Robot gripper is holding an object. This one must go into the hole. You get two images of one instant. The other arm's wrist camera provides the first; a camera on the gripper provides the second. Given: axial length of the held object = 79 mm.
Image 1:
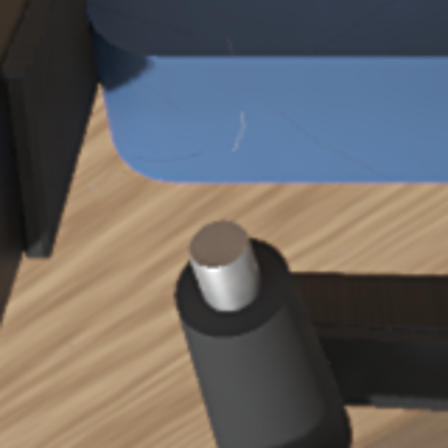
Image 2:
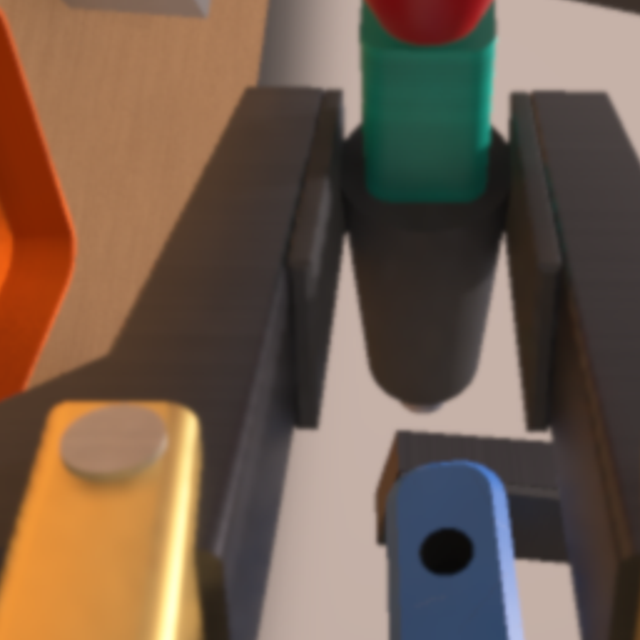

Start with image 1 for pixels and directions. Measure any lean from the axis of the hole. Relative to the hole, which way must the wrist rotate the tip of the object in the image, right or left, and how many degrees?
Right, 8.9 degrees
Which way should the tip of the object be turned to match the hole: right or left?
Right
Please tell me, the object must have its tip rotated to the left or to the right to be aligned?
To the right.
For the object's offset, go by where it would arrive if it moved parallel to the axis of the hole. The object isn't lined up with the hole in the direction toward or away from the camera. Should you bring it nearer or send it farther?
Nearer
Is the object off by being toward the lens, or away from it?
Away from the lens, 0.9 mm.
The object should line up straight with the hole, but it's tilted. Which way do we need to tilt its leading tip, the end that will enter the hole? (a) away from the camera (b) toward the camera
b
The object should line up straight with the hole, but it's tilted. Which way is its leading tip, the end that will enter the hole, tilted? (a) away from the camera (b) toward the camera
a
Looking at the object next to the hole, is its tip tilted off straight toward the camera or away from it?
Its tip is tilted off away from the camera.
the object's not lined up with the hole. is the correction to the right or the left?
to the right
